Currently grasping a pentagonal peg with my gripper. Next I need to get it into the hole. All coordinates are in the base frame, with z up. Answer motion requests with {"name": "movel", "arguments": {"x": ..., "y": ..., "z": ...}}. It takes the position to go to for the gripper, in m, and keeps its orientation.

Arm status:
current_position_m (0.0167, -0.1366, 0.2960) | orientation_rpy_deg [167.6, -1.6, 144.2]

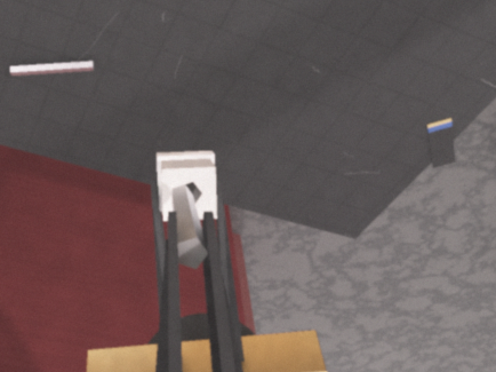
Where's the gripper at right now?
(0.0167, -0.1366, 0.2960)
